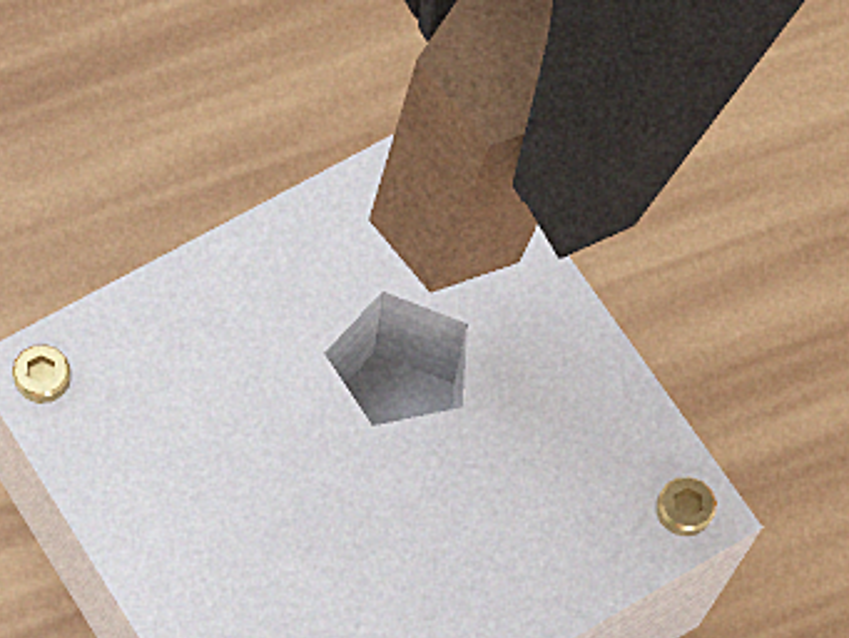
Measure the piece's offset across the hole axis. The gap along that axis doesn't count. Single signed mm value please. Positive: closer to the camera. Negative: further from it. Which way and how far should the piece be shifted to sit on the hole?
5.0

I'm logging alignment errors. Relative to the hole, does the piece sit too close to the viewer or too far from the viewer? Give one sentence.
It sits too far from the viewer.

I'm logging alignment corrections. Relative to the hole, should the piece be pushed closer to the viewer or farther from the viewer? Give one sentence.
It should be pushed closer to the viewer.

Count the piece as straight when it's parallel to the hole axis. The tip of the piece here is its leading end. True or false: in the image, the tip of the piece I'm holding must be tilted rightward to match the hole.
True

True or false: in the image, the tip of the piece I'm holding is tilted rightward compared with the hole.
False

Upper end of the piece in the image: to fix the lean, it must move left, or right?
left

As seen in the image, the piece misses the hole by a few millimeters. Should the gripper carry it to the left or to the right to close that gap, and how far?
To the left, 2.0 mm

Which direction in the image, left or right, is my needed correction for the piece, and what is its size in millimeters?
Left, 2.0 mm

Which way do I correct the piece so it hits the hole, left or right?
left

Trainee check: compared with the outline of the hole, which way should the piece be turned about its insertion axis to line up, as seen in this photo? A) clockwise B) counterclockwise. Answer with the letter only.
A

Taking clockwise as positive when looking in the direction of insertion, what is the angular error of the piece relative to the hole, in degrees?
-8°

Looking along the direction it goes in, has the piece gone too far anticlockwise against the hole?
Yes

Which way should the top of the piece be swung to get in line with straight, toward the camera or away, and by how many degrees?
Away from the camera, 6°

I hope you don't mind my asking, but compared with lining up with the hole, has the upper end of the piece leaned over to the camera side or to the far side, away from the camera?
Camera side
